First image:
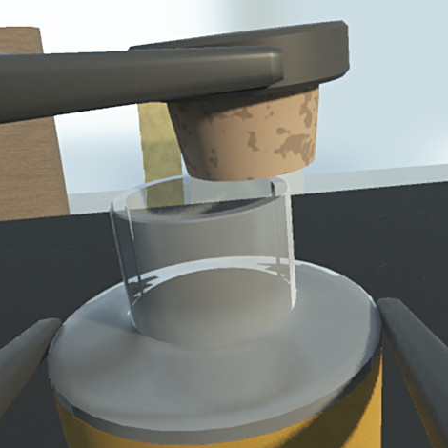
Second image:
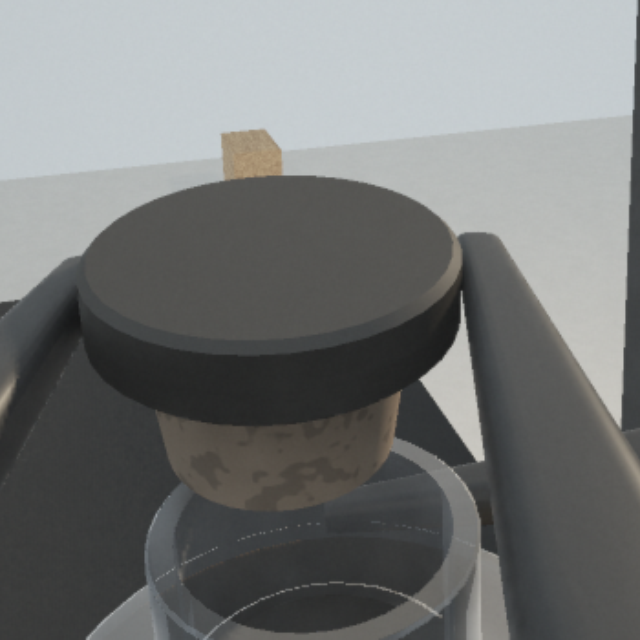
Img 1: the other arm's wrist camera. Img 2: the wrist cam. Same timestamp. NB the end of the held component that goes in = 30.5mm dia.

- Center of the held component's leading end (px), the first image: (250, 162)
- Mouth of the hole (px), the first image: (200, 192)
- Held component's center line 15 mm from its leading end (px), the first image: (242, 89)
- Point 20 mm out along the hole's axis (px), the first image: (187, 92)
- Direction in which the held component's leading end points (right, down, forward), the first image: [0.11, 0.91, 0.41]
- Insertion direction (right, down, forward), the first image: [0.08, 0.92, 0.38]
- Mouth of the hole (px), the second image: (313, 523)
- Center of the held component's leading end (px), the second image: (281, 433)
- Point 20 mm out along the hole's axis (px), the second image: (303, 369)
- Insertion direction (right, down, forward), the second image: [0.03, 0.94, 0.33]
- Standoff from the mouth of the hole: 4.5 mm
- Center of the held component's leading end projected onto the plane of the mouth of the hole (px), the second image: (284, 464)
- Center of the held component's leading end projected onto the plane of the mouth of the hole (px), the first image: (252, 183)
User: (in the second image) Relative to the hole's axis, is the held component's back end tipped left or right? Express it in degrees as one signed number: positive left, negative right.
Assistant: -1
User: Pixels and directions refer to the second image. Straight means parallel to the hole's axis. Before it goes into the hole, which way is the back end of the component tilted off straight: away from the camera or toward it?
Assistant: The back end is tilted 2° toward the camera.
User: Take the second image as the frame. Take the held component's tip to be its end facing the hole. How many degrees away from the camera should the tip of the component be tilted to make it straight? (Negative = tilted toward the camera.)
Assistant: -2°
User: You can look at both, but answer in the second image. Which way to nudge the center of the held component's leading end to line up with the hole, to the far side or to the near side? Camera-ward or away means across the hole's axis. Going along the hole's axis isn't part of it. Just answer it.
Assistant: Near side
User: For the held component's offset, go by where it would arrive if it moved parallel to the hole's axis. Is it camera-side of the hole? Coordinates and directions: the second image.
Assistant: No.
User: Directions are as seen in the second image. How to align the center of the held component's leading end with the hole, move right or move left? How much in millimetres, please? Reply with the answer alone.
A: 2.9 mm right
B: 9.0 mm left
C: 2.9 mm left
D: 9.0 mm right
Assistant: A
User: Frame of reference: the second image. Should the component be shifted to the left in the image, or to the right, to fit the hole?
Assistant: It should be shifted to the right.
